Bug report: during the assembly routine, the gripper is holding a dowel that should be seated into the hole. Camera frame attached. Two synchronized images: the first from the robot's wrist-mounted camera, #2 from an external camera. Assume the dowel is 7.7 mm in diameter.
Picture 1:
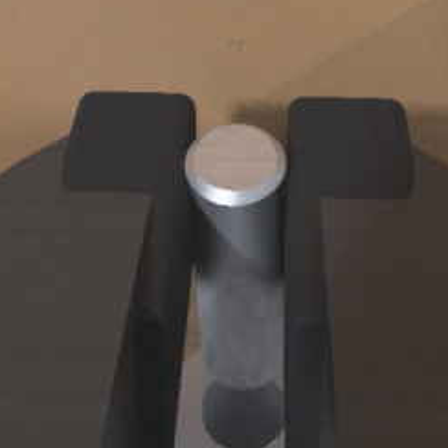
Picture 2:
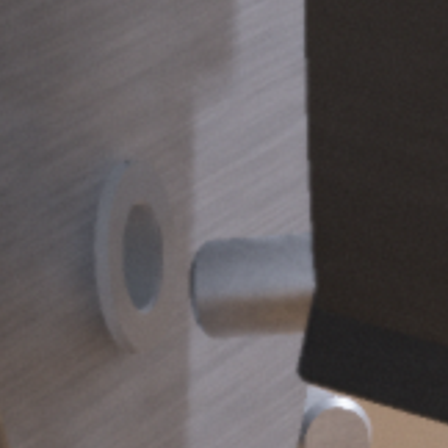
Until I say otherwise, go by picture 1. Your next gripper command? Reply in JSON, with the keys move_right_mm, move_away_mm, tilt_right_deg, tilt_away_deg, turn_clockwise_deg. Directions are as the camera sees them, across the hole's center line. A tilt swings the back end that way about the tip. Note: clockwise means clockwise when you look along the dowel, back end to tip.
{"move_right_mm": 0.1, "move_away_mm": -2.9, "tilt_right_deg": 2, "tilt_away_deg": 2, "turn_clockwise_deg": 0}
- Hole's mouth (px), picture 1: x=244, y=407
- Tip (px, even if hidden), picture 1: x=243, y=354
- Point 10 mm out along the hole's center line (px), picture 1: x=244, y=352
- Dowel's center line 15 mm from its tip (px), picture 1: x=240, y=265
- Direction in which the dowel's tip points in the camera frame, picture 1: [0.02, 0.71, 0.70]
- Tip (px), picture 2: x=202, y=290
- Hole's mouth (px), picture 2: x=143, y=256
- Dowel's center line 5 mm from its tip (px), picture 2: x=264, y=286
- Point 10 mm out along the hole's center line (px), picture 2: x=264, y=251
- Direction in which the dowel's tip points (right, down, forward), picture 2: [-0.90, 0.04, 0.44]
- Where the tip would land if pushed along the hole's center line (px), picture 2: x=147, y=292
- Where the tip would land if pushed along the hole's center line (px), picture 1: x=243, y=379
